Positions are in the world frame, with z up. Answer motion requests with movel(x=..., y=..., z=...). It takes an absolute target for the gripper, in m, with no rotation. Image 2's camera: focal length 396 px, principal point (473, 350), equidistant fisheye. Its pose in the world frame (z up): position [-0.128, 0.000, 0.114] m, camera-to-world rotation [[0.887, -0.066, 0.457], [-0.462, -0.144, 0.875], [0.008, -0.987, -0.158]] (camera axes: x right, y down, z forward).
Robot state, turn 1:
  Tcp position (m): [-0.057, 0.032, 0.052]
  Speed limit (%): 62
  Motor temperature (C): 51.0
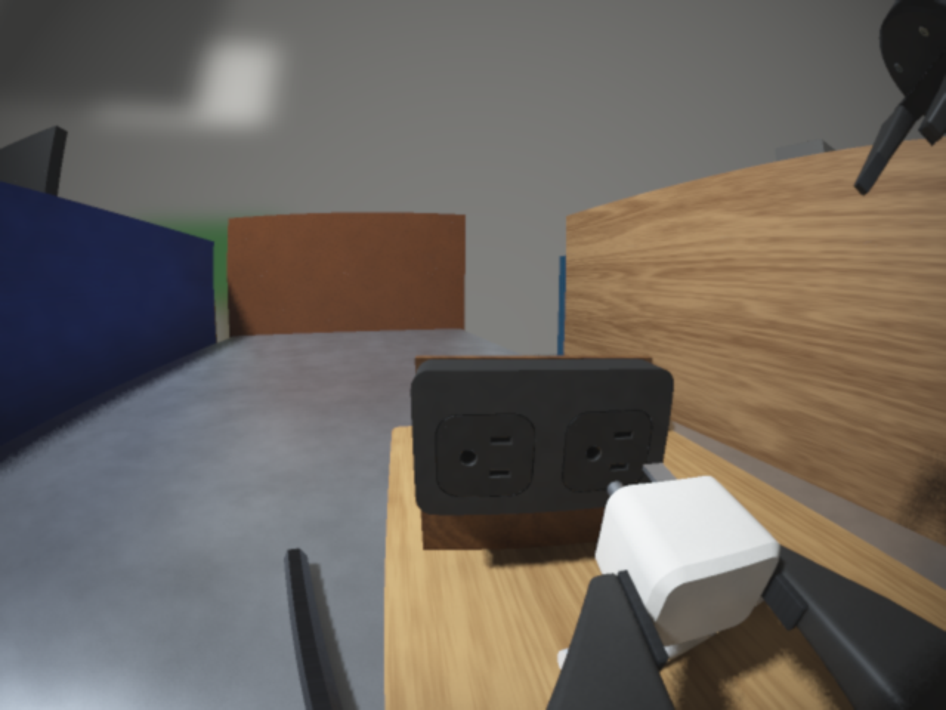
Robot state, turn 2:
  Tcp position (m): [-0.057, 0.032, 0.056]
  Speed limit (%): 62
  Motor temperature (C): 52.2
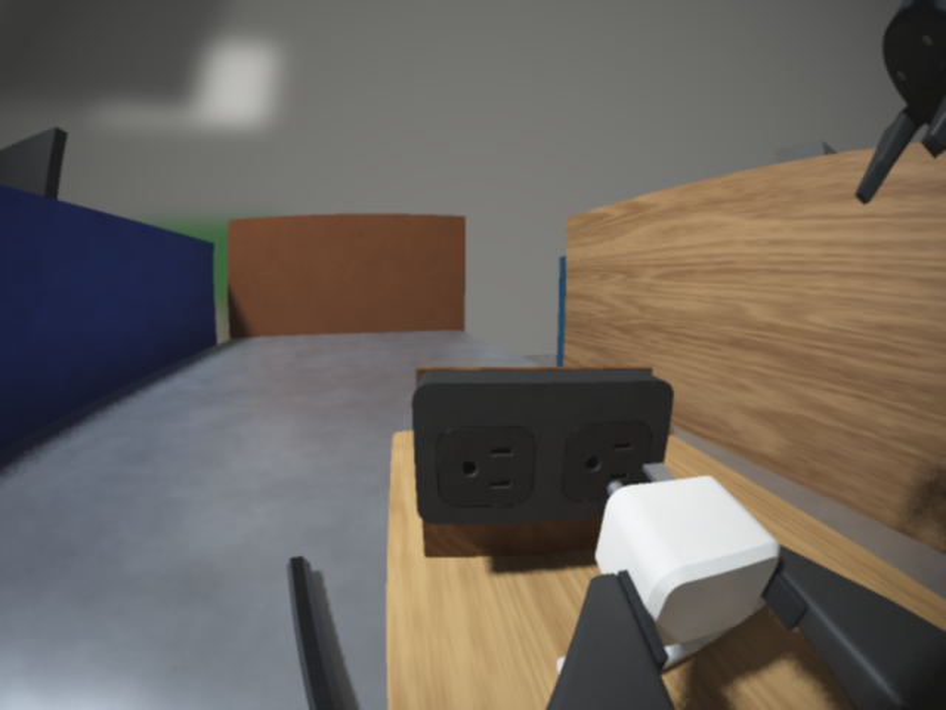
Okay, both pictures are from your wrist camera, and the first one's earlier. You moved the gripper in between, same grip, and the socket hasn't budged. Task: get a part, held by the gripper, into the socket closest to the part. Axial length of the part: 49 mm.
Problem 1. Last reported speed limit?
62%
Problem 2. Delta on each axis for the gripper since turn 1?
[0.000, 0.000, 0.004]
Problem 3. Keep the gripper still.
movel(x=-0.057, y=0.032, z=0.056)
